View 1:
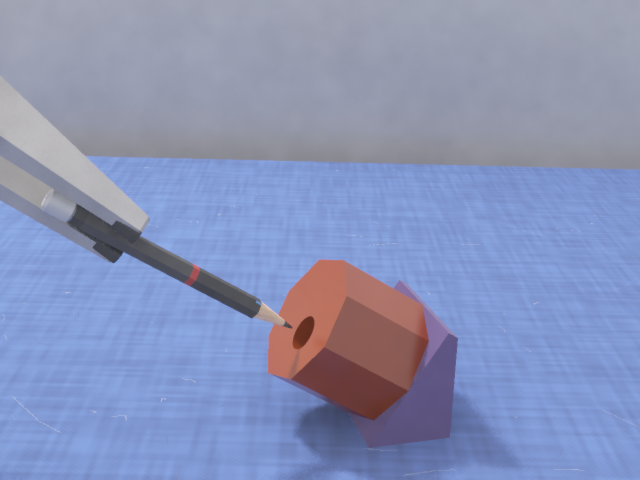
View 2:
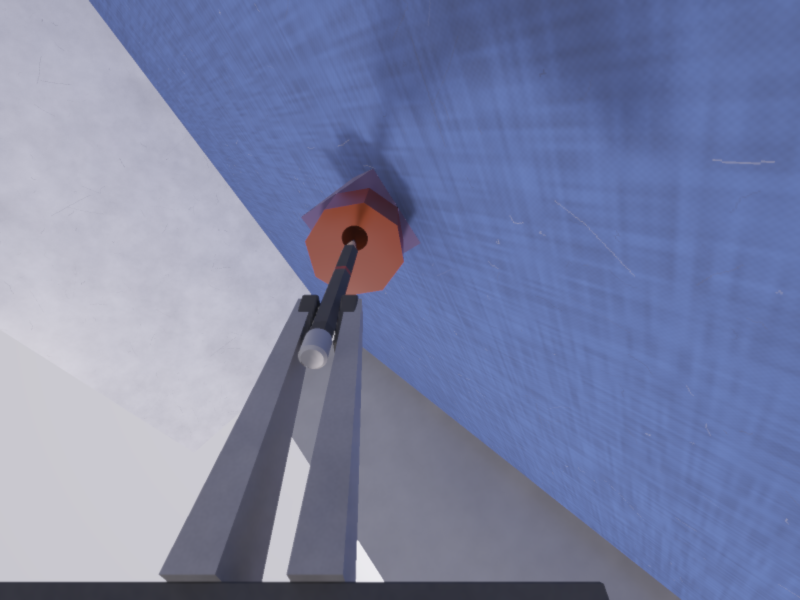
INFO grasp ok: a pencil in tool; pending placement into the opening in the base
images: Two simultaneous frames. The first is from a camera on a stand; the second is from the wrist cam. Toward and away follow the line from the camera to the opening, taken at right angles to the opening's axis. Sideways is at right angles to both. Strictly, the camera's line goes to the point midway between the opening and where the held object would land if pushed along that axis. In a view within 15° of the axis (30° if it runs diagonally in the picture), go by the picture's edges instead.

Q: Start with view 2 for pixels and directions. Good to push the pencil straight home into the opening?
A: Yes. It's lined up and straight, so push it straight in.
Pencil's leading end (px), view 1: (292, 327)
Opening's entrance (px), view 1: (303, 332)
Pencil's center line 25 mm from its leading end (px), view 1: (244, 302)
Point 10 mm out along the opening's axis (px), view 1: (284, 323)
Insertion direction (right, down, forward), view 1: [0.80, 0.46, 0.40]
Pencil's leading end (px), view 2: (353, 240)
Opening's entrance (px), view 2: (354, 238)
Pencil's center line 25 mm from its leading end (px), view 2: (348, 255)
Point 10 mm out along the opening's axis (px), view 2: (352, 243)
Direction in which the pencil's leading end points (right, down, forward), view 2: [0.00, -0.45, 0.89]
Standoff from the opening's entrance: 6.1 mm
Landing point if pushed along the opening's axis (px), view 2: (354, 237)
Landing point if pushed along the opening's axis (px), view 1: (303, 333)
